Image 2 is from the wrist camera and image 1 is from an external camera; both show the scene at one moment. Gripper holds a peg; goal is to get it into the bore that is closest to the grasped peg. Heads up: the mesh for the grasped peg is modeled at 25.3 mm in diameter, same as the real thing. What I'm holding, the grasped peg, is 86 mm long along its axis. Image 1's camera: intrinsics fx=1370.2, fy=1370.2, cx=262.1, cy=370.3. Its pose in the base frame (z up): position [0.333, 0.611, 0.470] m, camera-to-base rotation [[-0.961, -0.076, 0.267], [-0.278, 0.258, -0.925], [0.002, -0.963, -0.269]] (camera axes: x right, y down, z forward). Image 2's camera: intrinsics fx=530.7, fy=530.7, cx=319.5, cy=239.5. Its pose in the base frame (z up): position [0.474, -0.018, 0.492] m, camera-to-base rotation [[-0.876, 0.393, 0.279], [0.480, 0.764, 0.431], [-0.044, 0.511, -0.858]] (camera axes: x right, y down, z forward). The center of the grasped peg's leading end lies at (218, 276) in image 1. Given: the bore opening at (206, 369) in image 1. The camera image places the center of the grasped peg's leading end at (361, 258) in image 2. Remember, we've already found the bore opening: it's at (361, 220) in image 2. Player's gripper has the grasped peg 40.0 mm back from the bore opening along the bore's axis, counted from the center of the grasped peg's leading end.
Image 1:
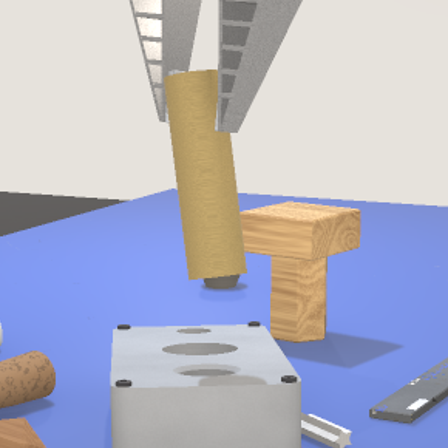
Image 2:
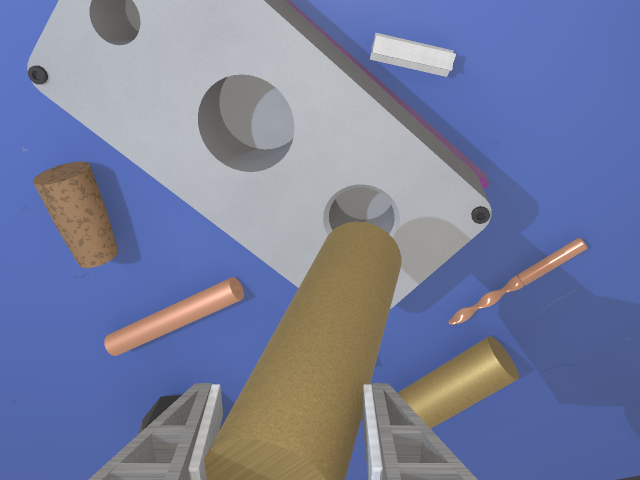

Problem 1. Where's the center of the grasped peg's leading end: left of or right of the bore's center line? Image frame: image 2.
Right

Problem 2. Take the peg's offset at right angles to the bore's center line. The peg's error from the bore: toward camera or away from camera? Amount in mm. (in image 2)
Toward camera, 5.9 mm.

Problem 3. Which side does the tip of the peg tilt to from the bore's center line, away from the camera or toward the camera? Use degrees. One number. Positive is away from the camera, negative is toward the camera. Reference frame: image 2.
-1

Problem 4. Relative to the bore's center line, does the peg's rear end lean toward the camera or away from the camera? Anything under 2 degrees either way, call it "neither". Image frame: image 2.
neither
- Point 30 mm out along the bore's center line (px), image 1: (205, 300)
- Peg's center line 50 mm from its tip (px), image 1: (203, 159)
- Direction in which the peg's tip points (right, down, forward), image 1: [0.12, 0.99, 0.08]
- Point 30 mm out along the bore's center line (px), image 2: (357, 258)
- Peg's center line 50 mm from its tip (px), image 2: (319, 361)
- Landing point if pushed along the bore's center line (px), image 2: (366, 206)
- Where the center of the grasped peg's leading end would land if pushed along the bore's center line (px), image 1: (219, 368)

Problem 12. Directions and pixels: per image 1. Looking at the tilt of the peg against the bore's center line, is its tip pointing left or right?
Right

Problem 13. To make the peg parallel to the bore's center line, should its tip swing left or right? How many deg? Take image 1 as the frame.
Left, 6 degrees
